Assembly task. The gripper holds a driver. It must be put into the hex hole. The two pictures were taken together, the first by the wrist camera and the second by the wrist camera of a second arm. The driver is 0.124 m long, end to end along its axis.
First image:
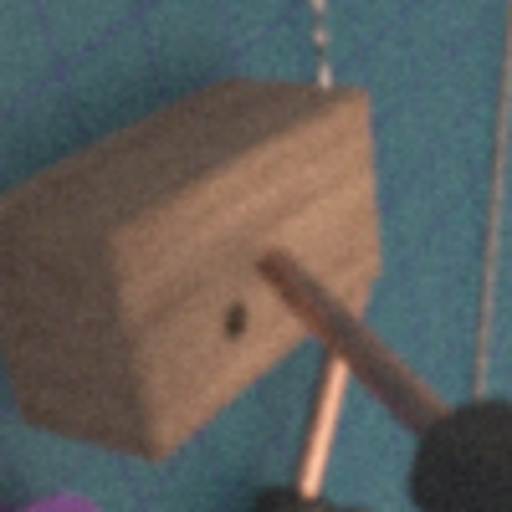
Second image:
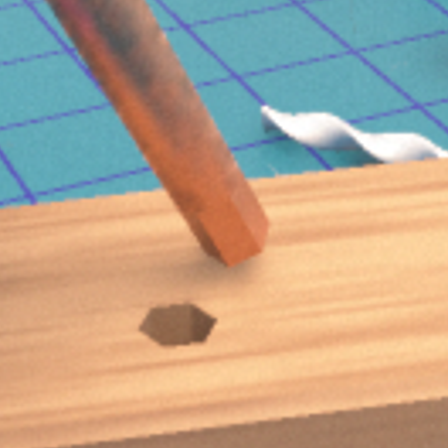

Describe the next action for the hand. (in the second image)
Swing the driver's rear end 21 degrees right and 19 degrees to the far side, pivoting on its tip. Shift the driver 6 mm left and 10 mm to the near side. Then guide it straight in.

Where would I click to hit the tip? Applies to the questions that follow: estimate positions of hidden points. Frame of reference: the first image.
(271, 261)

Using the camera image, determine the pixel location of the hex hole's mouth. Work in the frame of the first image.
(235, 321)

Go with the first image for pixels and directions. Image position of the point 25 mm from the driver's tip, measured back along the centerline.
(346, 336)

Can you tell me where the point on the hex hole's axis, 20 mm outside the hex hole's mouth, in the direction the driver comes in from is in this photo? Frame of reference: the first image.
(327, 340)

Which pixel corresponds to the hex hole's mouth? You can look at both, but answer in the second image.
(177, 324)

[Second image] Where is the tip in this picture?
(239, 240)

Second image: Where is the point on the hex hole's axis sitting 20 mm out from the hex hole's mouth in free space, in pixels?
(174, 150)

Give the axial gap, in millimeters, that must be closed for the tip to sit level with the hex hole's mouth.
4 mm

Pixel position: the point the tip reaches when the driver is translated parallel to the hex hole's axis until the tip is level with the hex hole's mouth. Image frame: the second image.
(239, 269)

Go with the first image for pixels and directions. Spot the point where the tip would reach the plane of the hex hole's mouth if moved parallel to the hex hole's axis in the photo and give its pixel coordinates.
(255, 259)
